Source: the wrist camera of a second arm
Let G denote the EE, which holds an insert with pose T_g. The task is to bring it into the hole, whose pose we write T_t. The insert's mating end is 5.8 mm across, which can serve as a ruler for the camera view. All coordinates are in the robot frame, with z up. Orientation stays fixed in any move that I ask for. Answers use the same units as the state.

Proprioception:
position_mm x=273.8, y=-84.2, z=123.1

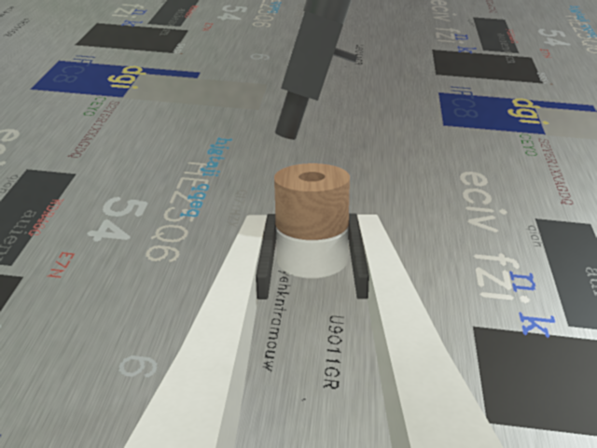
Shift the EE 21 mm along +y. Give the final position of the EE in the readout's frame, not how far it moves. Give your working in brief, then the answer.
Now at x=273.8, y=-84.2, z=123.1
Move by x=0.0, y=21.0, z=0.0
x: 273.8 + 0.0 = 273.8
y: -84.2 + 21.0 = -63.2
z: 123.1 + 0.0 = 123.1
Final answer: x=273.8, y=-63.2, z=123.1
